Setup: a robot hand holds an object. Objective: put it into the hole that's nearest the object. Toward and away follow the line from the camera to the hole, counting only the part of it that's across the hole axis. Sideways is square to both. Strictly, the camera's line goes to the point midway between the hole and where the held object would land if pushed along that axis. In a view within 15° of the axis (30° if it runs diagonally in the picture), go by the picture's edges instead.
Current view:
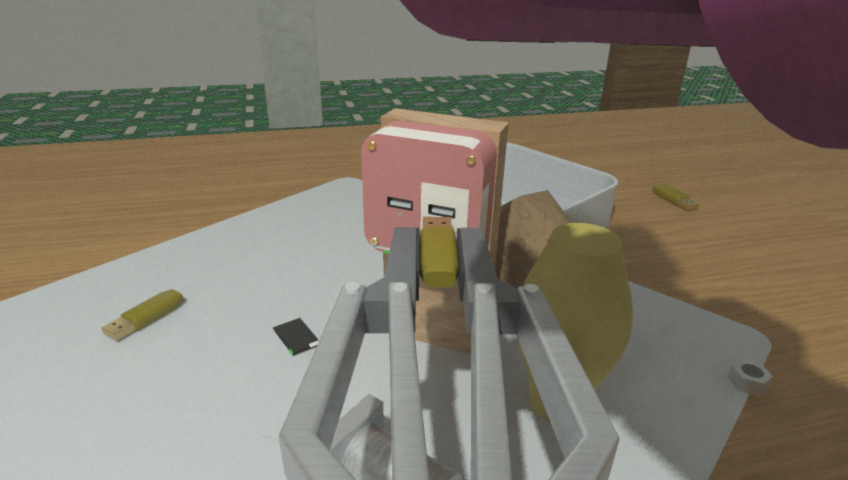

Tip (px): (436, 221)
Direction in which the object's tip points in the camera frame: [0.00, -0.50, 0.87]
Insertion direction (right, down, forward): [0.36, -0.44, 0.83]
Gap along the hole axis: 6.4 mm
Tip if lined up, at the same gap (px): (436, 217)
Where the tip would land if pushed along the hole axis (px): (441, 215)
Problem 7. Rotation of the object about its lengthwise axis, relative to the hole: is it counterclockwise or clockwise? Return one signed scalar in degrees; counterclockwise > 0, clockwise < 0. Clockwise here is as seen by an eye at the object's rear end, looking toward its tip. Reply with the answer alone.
0
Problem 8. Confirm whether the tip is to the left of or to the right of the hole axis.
Right
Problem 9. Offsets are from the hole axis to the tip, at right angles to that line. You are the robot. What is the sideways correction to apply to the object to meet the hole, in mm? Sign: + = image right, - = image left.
-1.1 mm
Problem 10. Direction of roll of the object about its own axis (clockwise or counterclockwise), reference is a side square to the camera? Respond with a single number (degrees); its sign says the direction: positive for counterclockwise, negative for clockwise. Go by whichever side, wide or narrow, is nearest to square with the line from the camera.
-4
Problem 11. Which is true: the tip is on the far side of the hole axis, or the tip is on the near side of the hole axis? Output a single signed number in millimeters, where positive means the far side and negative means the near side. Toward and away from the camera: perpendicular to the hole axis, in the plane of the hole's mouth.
1.5
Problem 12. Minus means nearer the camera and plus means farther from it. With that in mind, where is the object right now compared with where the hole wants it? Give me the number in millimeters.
+1.5 mm
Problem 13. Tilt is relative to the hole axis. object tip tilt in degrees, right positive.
-19
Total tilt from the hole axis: 21 deg
